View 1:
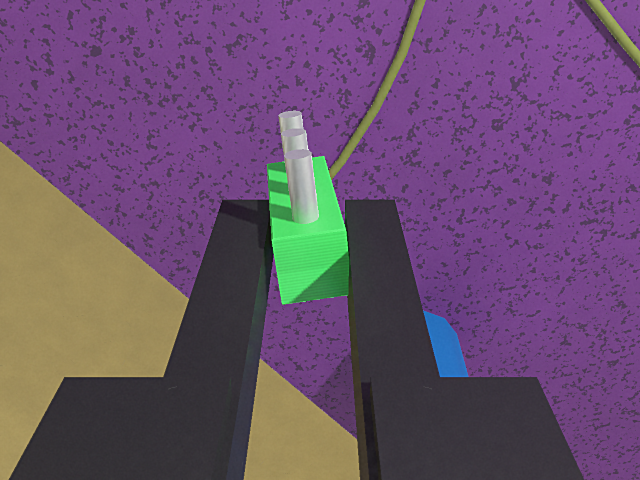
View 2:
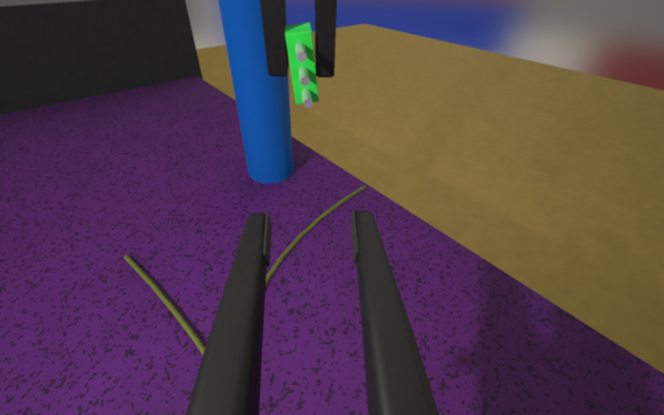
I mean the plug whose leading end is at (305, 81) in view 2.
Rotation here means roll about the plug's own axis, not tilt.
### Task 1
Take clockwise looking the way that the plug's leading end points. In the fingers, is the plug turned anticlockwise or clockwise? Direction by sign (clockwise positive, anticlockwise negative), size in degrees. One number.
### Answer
+6
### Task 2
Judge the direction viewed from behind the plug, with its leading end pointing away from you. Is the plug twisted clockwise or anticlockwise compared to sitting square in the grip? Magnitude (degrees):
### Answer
Clockwise, 6°
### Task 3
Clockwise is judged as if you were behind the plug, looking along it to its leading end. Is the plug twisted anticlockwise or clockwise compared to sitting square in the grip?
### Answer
Clockwise
